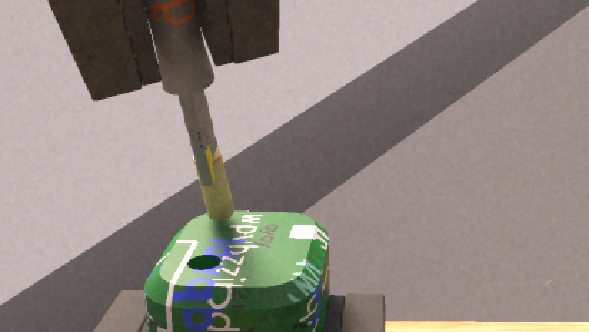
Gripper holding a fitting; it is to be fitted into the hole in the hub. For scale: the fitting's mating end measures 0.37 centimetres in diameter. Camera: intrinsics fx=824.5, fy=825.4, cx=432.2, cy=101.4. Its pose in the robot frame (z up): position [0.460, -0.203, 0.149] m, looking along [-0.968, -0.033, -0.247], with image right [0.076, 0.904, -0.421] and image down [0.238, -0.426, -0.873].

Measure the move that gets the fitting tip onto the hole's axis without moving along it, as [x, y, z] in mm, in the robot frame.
[12.8, -0.4, -0.6]
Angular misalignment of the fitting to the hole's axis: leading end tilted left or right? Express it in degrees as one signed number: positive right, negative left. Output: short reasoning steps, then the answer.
Leading end at [221, 213]
30 mm back along its center line: [176, 30]
If it were straight, that would be at [210, 7]
The difference has a component of 35.4 px left
At about 8.07 px/mm, that's 35.4 / 8.07 = 4.4 mm
Its tail end leans asin(4.4 / 30) = 8° that way, so its leading end points right
=> 8
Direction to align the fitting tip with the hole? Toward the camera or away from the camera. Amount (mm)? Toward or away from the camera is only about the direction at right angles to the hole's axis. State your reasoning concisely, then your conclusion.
Leading end at [221, 213], hole at [204, 262]
Gap along the axis ≈ 1.1 mm
Pushed straight in, it lands at [221, 220]
Its miss has a component of 40.2 px away from the camera
Scale that way ≈ 3.21 px/mm
Offset = 40.2 / 3.21 = 12.5 mm
=> 12.5 mm toward
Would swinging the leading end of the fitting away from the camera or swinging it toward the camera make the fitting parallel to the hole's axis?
Toward
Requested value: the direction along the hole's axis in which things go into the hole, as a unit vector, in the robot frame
[-0.05, -0.44, -0.90]
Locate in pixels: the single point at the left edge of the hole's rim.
[187, 263]
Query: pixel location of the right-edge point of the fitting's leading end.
[234, 210]
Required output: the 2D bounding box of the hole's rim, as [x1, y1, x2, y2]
[187, 254, 221, 270]
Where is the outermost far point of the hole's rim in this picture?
[204, 254]
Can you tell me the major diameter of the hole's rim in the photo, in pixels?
34
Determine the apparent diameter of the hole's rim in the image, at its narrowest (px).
15
